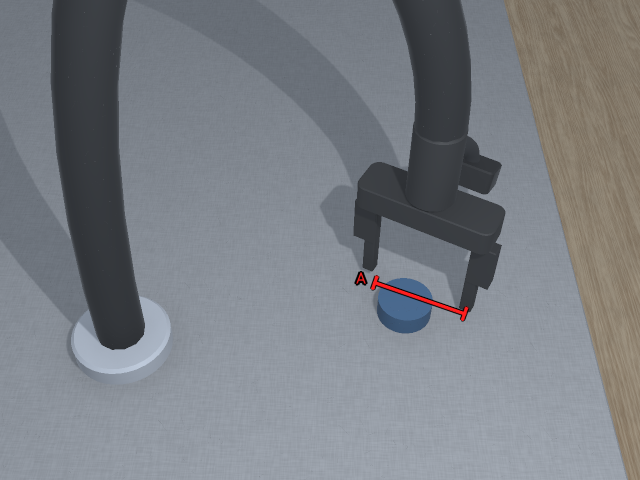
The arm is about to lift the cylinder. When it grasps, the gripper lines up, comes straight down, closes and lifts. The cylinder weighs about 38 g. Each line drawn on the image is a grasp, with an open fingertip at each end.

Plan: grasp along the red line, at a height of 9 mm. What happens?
It slips out of the fingers as they lift.
